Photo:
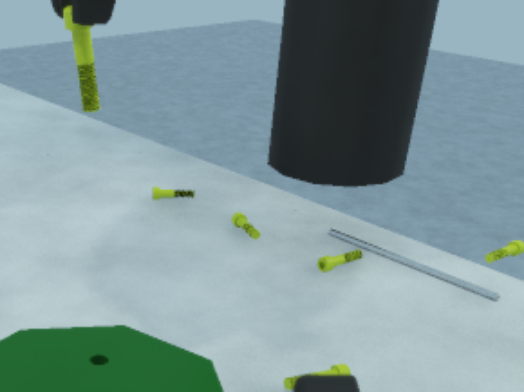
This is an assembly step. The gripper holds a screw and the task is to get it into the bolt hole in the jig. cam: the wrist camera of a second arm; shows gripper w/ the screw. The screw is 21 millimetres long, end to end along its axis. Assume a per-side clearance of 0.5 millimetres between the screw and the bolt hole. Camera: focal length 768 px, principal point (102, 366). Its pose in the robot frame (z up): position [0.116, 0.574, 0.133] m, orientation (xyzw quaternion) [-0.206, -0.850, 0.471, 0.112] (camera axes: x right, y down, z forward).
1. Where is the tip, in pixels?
(91, 109)
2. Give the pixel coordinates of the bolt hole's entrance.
(99, 360)
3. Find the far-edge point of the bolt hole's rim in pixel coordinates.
(98, 355)
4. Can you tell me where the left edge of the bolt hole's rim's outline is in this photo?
(89, 360)
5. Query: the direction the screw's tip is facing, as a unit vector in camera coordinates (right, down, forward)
[0.13, 0.82, 0.56]
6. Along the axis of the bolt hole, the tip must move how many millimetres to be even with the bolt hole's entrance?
64.6 mm
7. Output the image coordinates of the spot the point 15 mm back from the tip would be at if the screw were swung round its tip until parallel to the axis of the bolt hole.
(90, 35)
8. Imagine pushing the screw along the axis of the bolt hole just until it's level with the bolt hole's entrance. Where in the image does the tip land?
(94, 361)
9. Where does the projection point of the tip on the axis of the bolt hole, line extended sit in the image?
(97, 108)
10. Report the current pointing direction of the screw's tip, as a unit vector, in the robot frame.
[-0.13, 0.02, -0.99]
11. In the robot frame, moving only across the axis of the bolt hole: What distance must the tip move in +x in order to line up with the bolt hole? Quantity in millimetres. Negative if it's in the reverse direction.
-1.5
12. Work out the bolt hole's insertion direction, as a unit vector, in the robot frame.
[0.00, 0.00, -1.00]
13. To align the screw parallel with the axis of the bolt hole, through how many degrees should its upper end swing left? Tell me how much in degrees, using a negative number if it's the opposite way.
-7
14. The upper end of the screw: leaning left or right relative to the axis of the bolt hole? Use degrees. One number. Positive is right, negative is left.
-7
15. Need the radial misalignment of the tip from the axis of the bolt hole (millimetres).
1.6 mm
